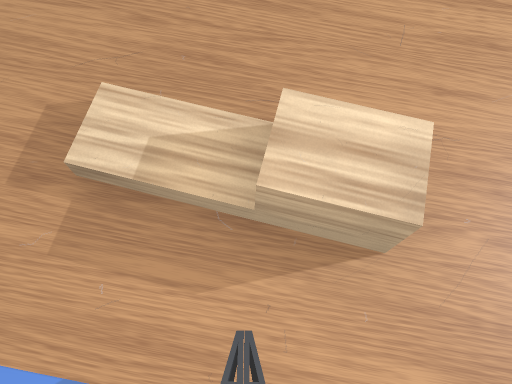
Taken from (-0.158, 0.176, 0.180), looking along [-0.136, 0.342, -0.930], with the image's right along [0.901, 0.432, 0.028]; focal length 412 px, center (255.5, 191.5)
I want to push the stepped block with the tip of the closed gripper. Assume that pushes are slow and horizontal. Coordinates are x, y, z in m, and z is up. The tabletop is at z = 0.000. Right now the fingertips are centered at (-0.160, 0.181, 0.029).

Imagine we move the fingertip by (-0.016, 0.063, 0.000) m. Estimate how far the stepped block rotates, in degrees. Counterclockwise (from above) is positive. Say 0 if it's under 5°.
0
